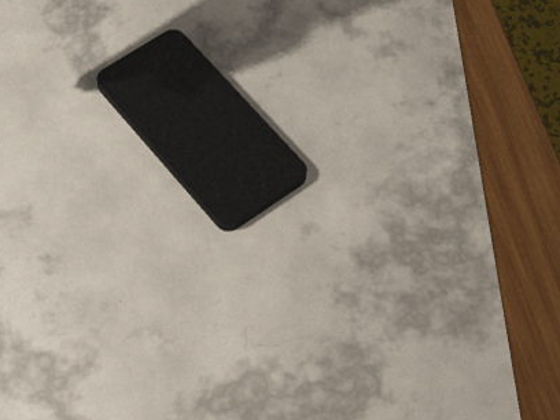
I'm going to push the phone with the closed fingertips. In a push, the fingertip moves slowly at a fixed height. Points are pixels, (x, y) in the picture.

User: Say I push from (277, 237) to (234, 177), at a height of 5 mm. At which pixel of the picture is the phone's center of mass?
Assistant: (199, 126)

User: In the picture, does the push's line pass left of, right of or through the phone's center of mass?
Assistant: Through it

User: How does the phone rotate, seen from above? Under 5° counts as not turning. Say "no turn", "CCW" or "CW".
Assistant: no turn
